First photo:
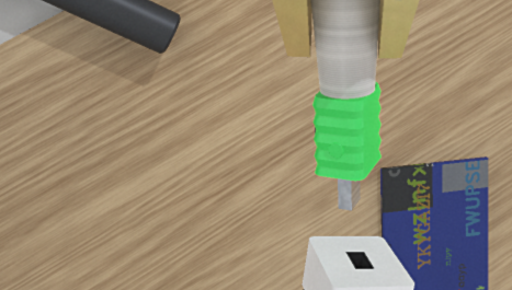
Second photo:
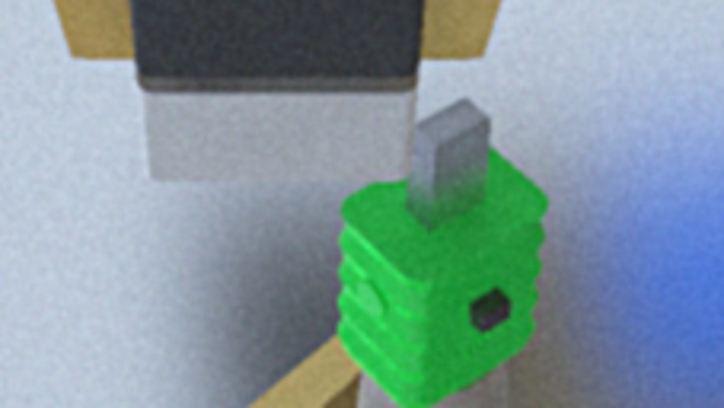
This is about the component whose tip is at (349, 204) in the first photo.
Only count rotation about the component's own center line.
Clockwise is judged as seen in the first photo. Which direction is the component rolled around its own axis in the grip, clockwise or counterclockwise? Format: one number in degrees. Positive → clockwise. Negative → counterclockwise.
20

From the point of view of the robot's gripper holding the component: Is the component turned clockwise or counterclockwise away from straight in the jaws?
clockwise

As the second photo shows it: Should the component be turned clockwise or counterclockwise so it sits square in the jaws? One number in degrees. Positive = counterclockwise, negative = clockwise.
-20
